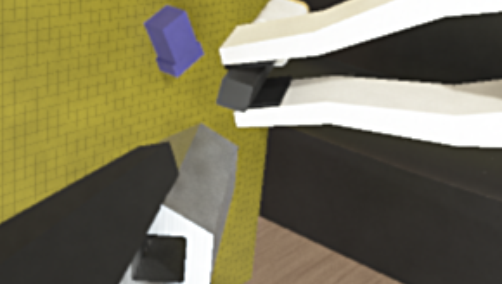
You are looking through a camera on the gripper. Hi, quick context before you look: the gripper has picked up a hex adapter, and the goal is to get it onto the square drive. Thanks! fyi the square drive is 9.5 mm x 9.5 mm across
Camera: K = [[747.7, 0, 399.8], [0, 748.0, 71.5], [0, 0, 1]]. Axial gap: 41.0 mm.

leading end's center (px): (198, 163)
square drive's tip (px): (234, 95)
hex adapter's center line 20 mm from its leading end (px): (184, 196)
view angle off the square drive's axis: 28°
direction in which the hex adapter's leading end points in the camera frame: [-0.11, -0.25, 0.96]
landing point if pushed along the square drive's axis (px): (240, 97)
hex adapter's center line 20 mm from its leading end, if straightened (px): (170, 206)
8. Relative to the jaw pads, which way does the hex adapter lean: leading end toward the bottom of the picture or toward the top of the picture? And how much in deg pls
3° down
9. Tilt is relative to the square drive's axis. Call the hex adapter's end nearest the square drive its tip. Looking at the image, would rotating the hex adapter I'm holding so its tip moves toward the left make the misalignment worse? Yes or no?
Yes
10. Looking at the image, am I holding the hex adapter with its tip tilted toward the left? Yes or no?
Yes
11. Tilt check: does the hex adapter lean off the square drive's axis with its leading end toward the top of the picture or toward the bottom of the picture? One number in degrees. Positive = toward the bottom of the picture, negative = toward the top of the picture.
7
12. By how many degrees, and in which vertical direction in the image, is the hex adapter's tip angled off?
7° down
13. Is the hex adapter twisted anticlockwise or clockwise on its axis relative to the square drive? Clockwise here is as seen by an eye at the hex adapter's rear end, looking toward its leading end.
anticlockwise
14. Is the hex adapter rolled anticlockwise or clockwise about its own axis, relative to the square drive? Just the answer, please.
anticlockwise
